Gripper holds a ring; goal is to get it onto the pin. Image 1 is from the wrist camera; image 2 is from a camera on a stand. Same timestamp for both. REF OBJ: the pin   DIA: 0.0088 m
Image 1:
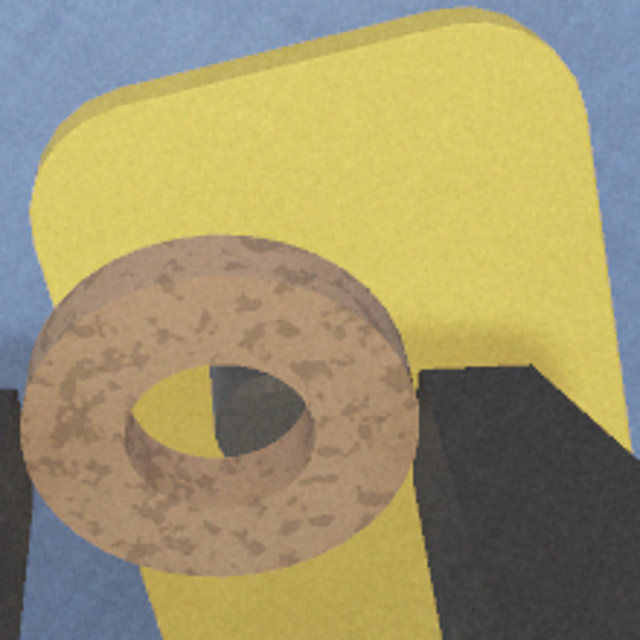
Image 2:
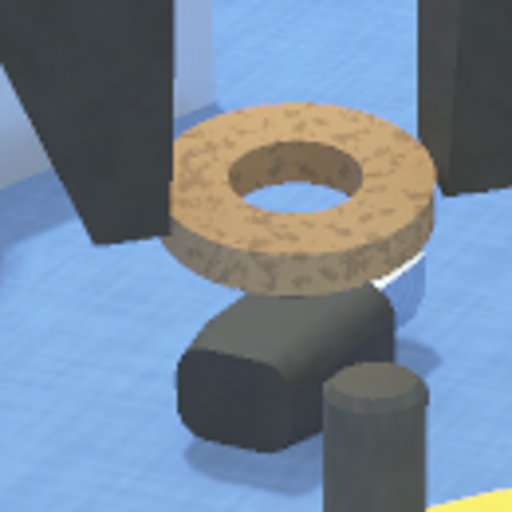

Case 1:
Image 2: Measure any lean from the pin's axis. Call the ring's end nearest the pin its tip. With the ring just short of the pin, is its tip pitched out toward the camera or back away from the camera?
Back away from the camera
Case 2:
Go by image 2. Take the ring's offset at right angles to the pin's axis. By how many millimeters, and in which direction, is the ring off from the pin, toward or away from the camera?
8.9 mm away from the camera
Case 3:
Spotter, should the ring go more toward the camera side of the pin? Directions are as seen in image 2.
Yes
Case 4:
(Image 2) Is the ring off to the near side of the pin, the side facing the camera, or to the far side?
far
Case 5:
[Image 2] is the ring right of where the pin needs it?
no
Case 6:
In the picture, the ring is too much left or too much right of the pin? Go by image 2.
Too much left
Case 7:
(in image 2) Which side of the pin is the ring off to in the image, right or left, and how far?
Left, 6.6 mm
